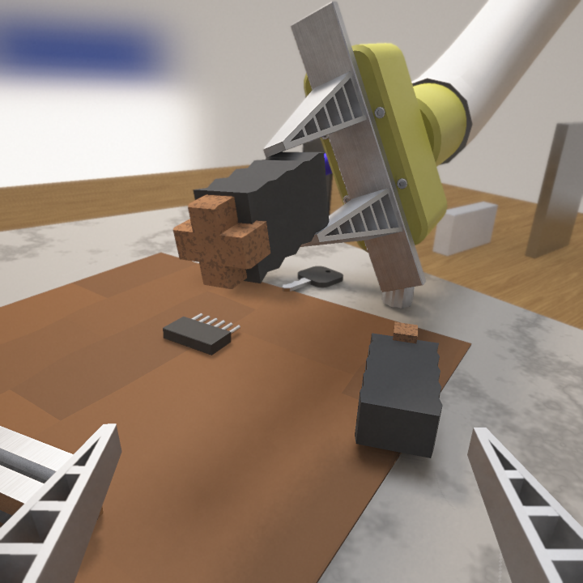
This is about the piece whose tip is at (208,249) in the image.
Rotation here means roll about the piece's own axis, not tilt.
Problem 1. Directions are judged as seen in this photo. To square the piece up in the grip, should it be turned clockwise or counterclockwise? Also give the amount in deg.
Counterclockwise, 19°
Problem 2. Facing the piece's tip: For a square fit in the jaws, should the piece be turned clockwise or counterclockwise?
Counterclockwise
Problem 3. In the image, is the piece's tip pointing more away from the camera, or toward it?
Toward
